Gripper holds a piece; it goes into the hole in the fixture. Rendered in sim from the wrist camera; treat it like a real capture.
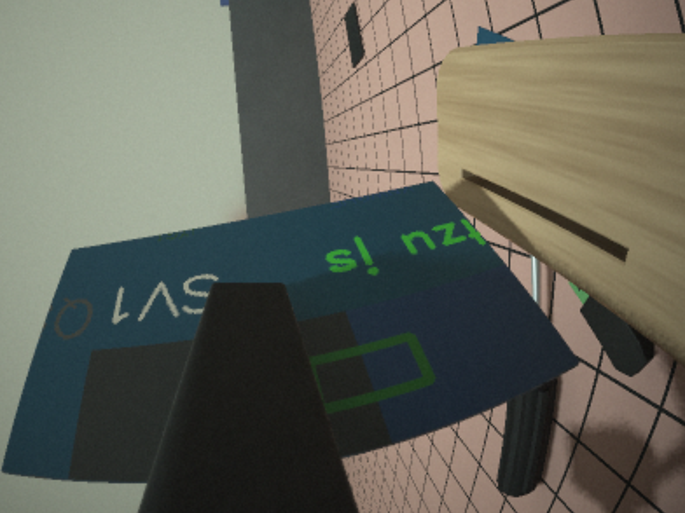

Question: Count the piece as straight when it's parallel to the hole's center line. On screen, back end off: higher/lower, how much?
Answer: Lower, 6°
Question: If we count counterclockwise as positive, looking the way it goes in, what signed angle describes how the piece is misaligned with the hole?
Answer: -16°
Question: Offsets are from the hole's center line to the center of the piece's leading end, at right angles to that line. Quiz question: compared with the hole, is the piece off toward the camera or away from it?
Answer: Toward it
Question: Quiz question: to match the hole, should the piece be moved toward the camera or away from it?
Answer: Away from it
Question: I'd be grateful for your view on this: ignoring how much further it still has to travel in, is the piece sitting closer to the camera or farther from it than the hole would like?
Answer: closer
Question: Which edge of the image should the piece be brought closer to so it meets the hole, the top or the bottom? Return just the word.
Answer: top
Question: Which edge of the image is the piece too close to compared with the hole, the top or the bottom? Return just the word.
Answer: bottom
